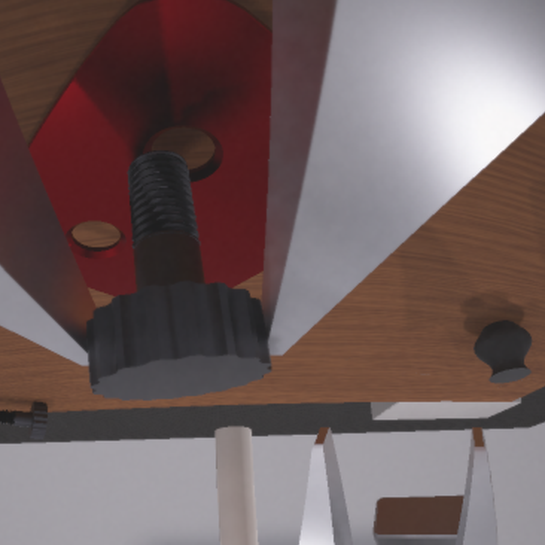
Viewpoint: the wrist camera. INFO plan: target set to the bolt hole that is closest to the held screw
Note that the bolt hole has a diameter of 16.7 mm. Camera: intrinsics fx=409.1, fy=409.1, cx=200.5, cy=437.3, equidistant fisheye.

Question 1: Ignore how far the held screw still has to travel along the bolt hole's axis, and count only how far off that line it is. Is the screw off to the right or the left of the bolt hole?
It's off to the left.

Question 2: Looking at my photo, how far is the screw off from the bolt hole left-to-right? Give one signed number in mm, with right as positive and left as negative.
-6.5 mm

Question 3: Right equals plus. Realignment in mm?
6.5 mm

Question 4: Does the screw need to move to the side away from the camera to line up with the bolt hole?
No

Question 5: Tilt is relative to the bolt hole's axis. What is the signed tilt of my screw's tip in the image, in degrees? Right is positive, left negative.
-6°

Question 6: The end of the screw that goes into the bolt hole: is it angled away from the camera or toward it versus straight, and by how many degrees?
Toward the camera, 7°

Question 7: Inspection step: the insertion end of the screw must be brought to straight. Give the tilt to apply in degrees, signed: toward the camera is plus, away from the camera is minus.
-7°

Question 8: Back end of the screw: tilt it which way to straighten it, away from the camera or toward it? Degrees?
Toward the camera, 7°
